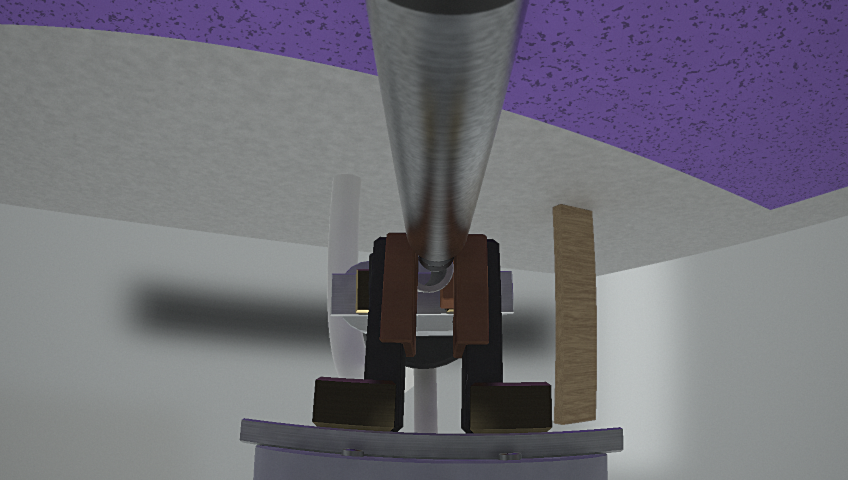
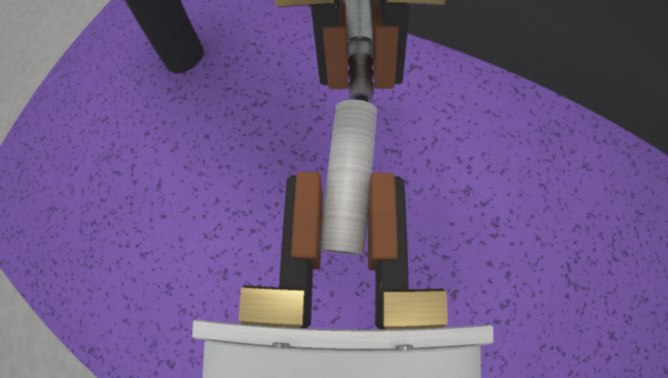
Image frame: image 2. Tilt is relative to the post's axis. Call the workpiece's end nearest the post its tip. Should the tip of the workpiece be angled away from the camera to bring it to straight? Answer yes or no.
yes

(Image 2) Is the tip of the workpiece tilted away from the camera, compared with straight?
No

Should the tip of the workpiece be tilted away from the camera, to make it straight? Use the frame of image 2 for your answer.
Yes

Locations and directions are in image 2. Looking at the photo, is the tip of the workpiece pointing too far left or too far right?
It's pointing too far right.

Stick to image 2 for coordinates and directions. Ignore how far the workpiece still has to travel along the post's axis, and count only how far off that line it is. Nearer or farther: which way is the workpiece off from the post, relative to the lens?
Nearer

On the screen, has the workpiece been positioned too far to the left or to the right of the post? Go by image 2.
It has been positioned too far to the left.

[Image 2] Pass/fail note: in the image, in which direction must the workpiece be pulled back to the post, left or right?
Right

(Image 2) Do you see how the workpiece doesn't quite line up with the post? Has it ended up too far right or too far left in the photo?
It's ended up too far left.
